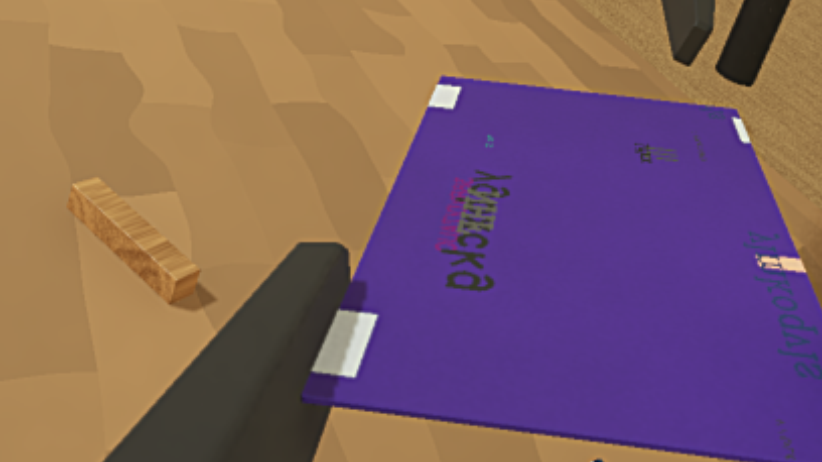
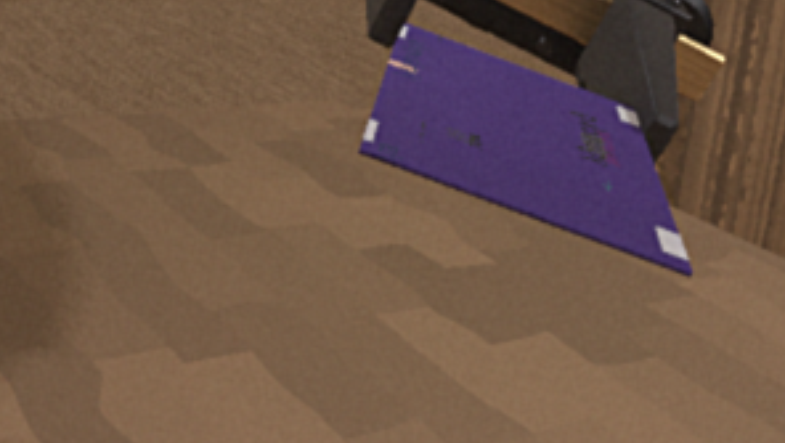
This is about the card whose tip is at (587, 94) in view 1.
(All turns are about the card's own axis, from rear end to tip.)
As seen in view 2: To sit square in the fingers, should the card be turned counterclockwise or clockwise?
clockwise

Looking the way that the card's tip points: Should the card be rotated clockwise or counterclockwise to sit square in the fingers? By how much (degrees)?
counterclockwise, 7 deg
